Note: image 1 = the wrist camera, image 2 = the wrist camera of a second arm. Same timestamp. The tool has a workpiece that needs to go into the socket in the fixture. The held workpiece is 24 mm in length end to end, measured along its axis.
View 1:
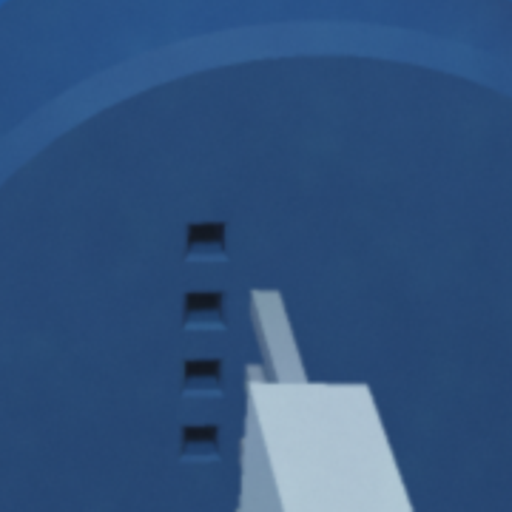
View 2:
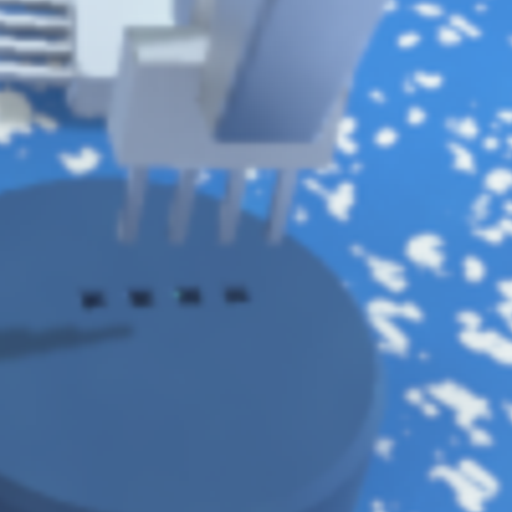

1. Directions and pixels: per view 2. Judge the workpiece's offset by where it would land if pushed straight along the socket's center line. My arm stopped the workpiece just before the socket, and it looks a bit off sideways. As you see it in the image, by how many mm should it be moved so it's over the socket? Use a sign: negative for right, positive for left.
+2 mm
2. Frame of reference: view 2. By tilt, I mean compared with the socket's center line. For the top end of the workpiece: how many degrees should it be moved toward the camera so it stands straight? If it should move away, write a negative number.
+2°
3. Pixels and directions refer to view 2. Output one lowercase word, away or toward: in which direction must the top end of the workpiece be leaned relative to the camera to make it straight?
toward
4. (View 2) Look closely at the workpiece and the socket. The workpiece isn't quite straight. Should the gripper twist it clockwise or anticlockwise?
anticlockwise
